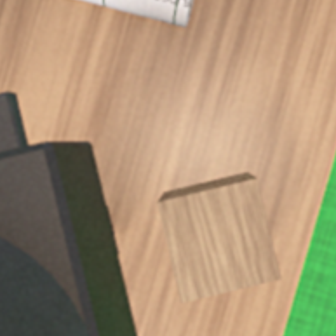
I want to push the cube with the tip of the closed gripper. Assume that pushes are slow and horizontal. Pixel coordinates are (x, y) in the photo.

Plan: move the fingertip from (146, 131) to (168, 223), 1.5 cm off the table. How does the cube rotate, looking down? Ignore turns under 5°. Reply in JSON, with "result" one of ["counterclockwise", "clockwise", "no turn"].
{"result": "counterclockwise"}
